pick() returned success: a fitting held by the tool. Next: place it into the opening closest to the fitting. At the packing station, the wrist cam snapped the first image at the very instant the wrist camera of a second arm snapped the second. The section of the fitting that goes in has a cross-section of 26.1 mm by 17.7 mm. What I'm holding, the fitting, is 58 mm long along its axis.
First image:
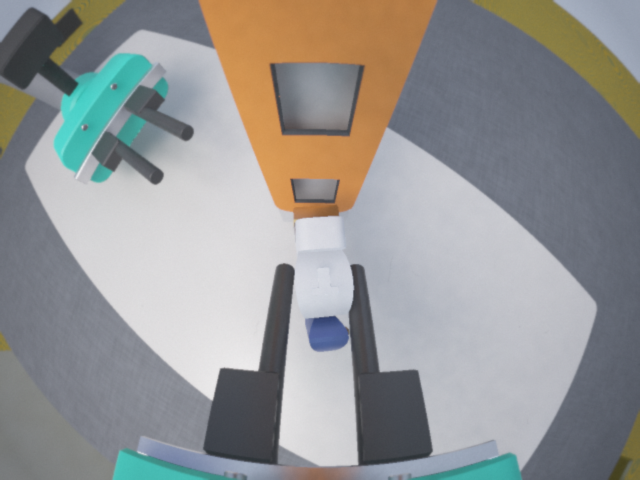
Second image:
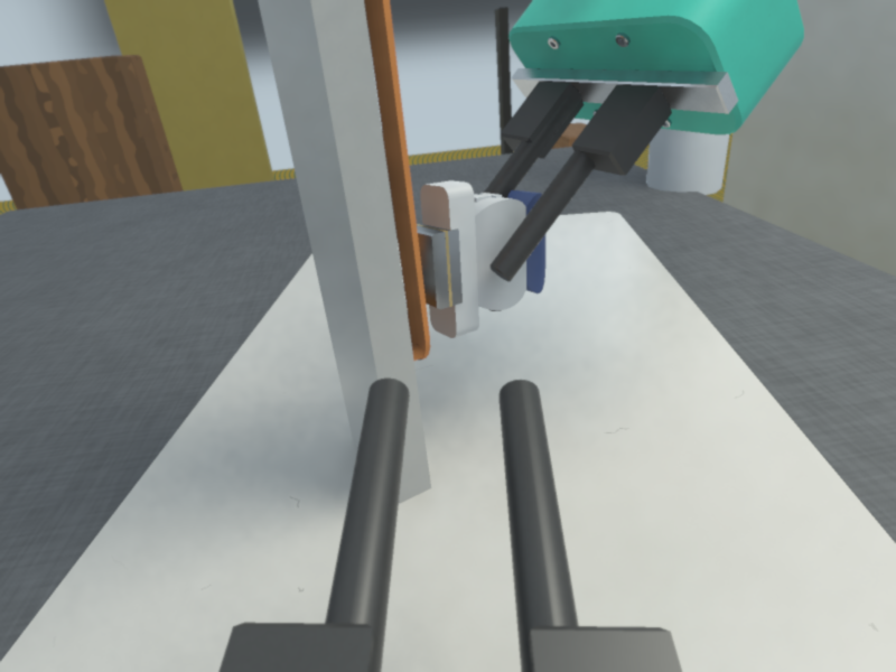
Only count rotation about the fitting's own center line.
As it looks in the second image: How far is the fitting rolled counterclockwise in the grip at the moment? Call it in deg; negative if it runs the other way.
5
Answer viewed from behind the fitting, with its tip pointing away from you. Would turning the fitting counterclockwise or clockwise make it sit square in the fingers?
counterclockwise
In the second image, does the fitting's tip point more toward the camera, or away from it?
toward
